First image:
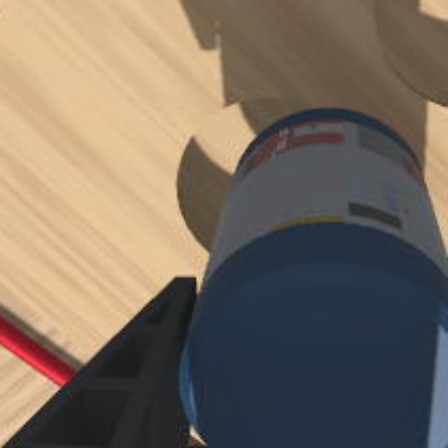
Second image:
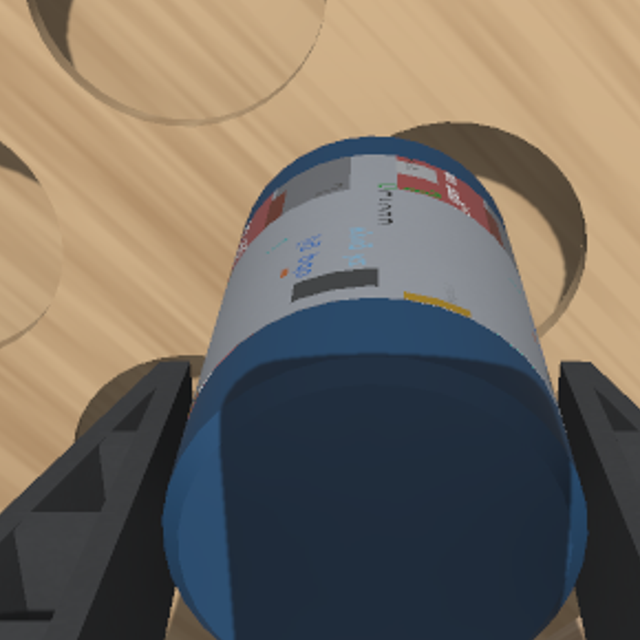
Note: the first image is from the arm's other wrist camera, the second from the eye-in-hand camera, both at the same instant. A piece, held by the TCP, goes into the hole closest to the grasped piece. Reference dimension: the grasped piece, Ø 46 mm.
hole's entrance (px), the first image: (274, 192)
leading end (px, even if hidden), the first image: (328, 197)
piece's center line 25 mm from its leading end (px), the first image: (328, 247)
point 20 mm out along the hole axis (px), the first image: (268, 230)
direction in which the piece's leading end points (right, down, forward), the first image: [0.00, -0.41, 0.91]
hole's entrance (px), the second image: (449, 253)
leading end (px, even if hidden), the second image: (375, 260)
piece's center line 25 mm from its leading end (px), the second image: (375, 330)
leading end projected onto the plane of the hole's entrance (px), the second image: (375, 252)
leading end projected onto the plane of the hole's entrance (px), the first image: (328, 192)

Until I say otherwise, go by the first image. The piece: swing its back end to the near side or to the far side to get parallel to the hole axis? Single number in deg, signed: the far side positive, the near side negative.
0

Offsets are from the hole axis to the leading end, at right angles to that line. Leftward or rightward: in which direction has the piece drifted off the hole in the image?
Rightward

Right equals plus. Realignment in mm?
-13.0 mm
